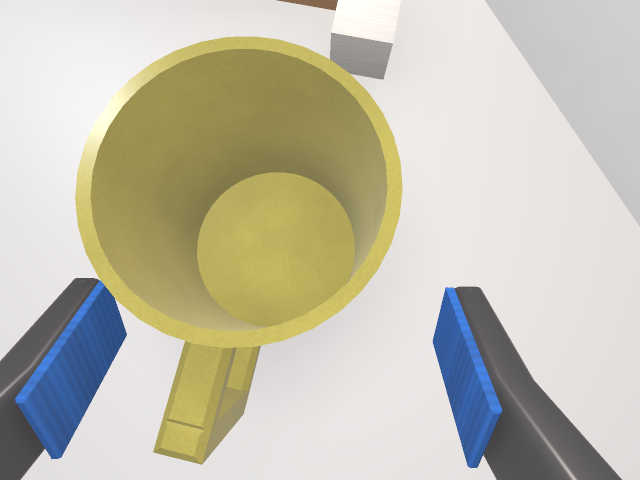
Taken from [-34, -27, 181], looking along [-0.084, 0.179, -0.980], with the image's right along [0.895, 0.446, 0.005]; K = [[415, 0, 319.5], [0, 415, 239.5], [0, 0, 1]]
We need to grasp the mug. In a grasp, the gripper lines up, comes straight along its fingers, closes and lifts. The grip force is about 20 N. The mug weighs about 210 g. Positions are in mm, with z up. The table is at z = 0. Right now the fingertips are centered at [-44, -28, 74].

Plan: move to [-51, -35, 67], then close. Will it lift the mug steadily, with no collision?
Yes.

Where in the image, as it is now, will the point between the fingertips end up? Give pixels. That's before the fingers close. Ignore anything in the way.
[247, 323]
